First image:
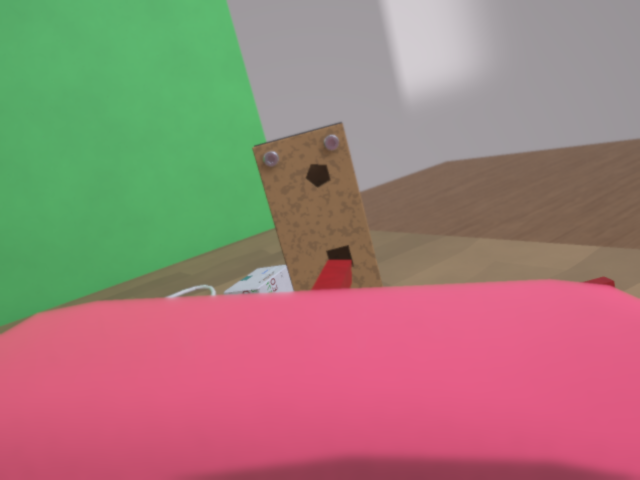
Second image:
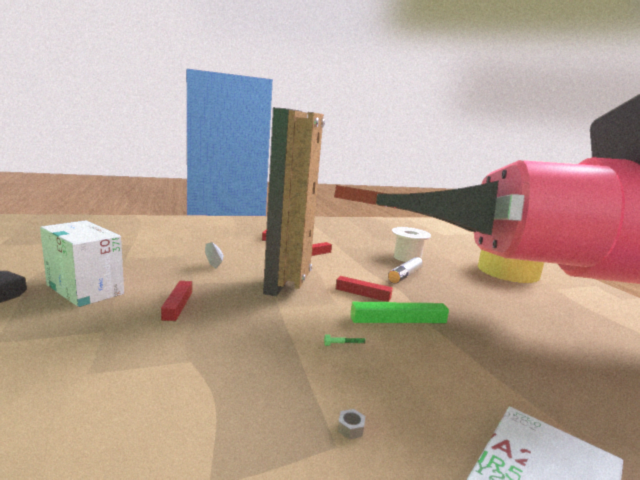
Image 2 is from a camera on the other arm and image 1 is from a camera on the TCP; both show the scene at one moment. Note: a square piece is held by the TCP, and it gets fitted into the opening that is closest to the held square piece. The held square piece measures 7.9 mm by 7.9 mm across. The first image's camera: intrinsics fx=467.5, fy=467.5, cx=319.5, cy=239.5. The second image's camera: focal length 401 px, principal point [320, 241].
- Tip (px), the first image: [340, 271]
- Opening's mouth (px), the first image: [340, 258]
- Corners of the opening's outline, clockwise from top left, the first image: [325, 250], [348, 244], [354, 266], [331, 272]
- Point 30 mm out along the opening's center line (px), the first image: [346, 283]
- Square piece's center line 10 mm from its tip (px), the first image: [335, 281]
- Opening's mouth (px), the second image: [313, 188]
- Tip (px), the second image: [336, 191]
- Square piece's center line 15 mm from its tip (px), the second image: [359, 195]
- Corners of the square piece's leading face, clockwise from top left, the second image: [335, 184], [340, 186], [337, 198], [333, 197]
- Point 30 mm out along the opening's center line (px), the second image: [360, 194]
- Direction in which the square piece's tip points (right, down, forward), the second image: [-0.91, -0.20, 0.36]
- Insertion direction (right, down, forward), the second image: [-0.98, -0.14, 0.15]
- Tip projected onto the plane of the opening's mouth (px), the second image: [313, 188]
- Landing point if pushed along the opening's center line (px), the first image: [337, 259]
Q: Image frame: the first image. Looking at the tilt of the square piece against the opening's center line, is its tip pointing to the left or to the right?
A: Right
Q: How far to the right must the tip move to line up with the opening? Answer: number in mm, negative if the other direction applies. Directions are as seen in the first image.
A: 1
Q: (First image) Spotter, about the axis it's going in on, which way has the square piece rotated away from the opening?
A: Clockwise
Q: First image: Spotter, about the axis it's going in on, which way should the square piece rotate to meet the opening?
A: Counterclockwise
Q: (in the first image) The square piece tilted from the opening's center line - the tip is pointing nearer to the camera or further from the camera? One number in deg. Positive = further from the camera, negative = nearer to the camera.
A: -1
